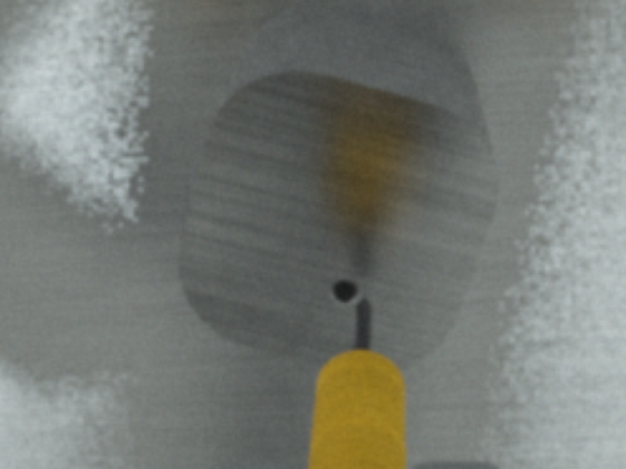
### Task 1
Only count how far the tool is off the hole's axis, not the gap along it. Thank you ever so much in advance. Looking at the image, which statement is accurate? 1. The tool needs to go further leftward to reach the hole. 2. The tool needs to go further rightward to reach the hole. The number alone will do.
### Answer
1

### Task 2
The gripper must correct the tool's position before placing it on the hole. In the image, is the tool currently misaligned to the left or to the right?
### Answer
To the right

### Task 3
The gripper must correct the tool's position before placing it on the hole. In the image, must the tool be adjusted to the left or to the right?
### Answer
To the left

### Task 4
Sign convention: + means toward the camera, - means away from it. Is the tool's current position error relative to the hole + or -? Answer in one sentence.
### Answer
The error is +.

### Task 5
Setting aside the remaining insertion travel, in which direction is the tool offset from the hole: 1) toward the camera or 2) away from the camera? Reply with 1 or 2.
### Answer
1

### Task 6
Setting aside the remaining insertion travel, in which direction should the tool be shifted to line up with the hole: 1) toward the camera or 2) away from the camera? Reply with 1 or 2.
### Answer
2
